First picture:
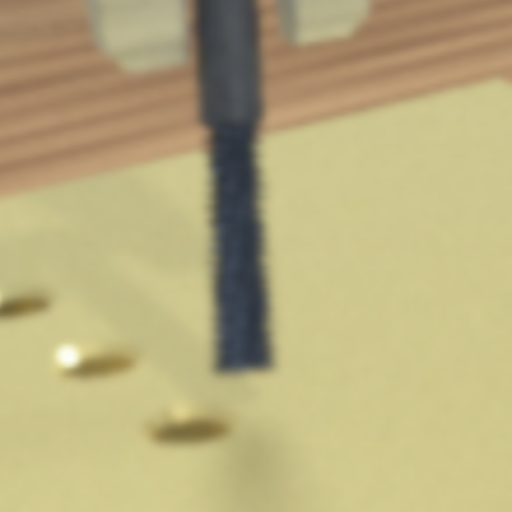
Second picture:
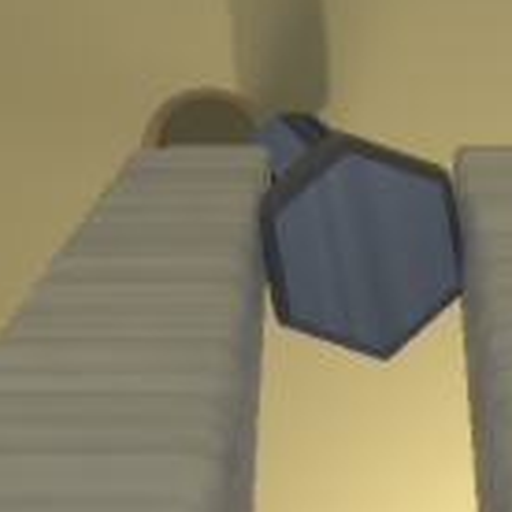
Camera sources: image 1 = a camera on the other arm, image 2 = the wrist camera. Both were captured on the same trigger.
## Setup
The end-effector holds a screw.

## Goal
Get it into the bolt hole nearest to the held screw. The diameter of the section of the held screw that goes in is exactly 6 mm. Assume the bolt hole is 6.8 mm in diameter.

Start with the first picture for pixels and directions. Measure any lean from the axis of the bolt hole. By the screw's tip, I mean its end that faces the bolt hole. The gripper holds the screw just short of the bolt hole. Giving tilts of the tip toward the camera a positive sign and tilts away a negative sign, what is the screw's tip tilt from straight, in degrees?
+17°

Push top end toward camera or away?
toward

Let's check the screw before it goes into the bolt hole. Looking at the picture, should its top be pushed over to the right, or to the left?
Left

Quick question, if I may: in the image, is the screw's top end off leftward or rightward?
It is off 2° rightward.

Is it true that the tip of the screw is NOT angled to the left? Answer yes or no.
no

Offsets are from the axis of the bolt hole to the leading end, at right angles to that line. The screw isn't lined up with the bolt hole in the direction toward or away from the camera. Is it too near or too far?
Too far

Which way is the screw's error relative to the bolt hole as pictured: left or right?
Right

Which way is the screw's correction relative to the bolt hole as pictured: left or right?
Left

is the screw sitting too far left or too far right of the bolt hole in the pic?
too far right
